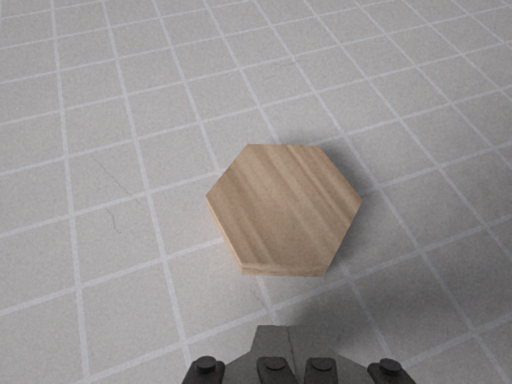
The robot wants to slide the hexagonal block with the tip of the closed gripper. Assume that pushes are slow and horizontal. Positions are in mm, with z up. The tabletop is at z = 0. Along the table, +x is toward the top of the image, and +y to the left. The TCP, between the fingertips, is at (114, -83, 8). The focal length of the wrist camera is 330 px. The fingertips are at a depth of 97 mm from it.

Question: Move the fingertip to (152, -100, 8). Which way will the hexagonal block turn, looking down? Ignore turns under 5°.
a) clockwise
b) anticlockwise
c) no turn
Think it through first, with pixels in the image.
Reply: The push goes from (286, 351) to (330, 232).
In the image, it goes mostly up.
The center of mass is at (282, 206).
The push's line passes right of the center of mass.
Pushing up, right of the center of mass, turns it counterclockwise.
Answer: b
